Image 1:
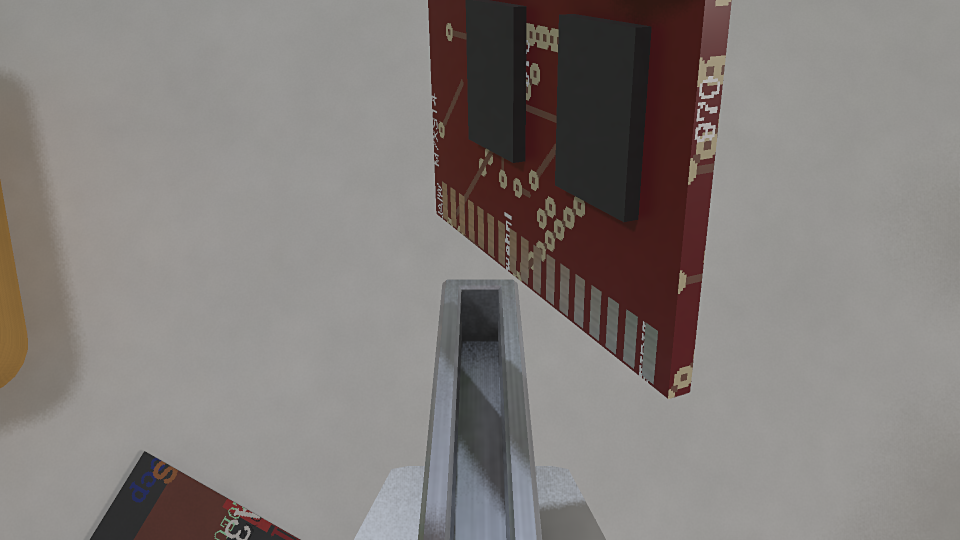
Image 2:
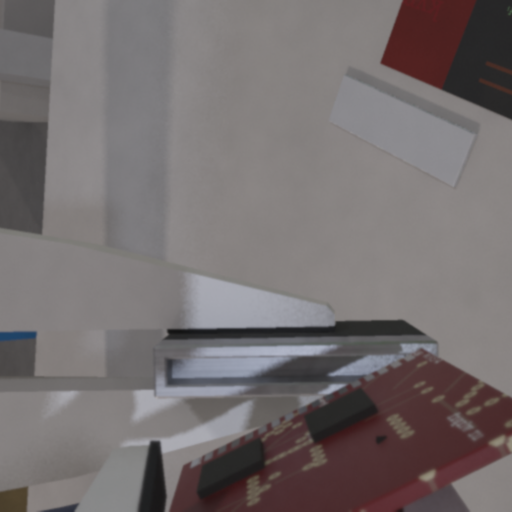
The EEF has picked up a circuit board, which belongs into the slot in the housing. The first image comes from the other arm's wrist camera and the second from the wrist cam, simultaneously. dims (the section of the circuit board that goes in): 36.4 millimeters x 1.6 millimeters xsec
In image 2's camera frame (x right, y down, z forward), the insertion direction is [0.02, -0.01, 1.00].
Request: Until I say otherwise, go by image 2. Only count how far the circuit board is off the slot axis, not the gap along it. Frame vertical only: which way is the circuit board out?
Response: Toward the bottom
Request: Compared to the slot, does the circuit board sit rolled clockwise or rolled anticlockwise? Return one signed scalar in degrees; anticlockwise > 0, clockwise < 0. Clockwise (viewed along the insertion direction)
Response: 24.7
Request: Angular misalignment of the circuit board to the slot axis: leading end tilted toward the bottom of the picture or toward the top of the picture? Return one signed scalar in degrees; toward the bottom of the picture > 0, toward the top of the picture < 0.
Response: 0.9
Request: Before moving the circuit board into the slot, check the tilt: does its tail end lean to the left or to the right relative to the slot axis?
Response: Right
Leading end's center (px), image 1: [532, 283]
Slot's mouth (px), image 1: [479, 393]
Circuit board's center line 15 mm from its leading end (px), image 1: [534, 90]
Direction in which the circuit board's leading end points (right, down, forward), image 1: [0.02, 0.92, 0.40]
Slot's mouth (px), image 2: [295, 370]
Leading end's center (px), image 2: [305, 411]
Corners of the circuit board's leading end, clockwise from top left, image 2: [183, 464], [421, 347], [426, 358], [188, 475]
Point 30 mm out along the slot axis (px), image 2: [301, 415]
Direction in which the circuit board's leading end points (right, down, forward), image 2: [-0.02, 0.01, 1.00]
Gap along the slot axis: 0.96 cm
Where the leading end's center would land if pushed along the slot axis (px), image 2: [303, 397]
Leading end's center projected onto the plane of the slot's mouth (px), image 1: [529, 386]
